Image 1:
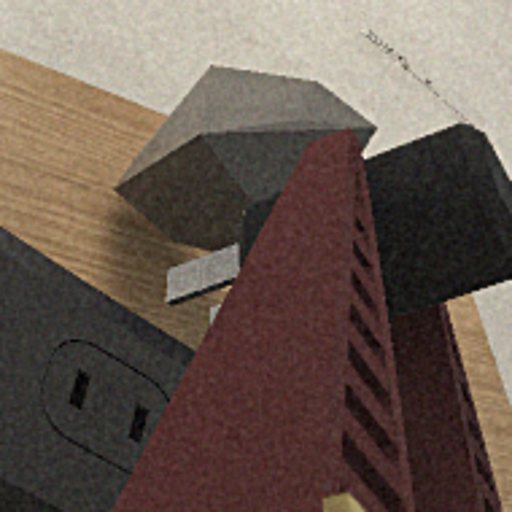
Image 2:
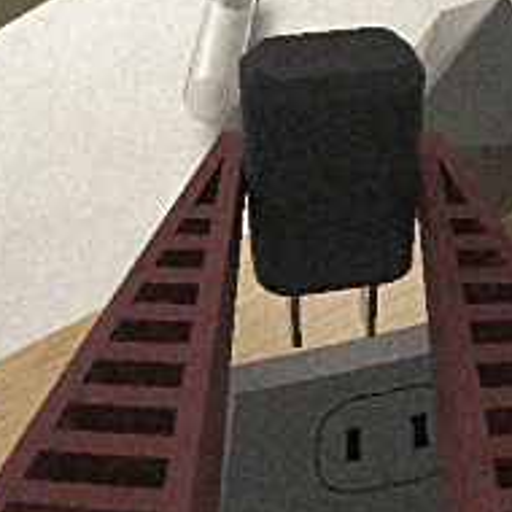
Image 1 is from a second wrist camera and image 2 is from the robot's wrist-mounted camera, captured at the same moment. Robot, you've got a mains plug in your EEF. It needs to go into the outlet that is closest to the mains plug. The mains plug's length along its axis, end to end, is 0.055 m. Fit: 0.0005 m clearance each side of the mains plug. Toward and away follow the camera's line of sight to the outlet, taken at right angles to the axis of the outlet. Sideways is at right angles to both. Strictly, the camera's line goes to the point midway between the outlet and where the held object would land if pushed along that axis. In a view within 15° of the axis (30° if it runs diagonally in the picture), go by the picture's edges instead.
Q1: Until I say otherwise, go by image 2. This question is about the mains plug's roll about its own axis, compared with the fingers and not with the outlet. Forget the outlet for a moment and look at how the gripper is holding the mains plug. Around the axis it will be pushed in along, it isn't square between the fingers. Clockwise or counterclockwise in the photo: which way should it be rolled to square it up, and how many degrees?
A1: clockwise, 11 degrees

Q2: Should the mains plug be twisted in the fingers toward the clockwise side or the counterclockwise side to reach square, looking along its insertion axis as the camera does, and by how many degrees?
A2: the clockwise side, 11 degrees

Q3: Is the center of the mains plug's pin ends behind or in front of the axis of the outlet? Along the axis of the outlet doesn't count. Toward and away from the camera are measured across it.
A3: behind

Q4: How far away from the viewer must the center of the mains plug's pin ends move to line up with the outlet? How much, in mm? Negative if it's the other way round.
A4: -7

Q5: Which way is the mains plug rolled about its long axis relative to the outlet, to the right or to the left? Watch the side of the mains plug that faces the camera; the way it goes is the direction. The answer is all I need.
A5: right

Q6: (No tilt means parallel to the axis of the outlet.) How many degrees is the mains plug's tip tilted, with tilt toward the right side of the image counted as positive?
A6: -19°

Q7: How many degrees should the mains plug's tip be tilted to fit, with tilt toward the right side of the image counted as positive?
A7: 19°

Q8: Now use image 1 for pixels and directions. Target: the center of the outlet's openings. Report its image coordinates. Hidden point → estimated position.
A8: [110, 407]

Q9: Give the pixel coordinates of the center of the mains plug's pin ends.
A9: [189, 307]

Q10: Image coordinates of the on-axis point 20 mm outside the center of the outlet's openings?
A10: [175, 356]

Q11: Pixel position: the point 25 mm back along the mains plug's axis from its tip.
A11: [325, 260]

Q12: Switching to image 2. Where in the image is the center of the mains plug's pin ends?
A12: [330, 330]

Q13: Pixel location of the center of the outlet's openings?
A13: [385, 437]

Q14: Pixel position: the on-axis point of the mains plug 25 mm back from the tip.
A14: [330, 221]

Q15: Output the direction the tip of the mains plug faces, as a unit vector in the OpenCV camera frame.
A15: [0.00, 0.85, 0.53]

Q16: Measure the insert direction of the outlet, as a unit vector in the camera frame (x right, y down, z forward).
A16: [0.35, 0.79, 0.50]

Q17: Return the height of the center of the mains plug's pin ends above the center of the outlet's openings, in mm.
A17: 24

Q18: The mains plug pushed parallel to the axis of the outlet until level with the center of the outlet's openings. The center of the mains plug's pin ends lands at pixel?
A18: [376, 409]

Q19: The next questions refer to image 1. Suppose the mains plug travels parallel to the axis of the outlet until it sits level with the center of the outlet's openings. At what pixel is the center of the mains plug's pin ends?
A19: [111, 373]

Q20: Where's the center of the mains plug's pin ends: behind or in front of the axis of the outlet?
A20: behind
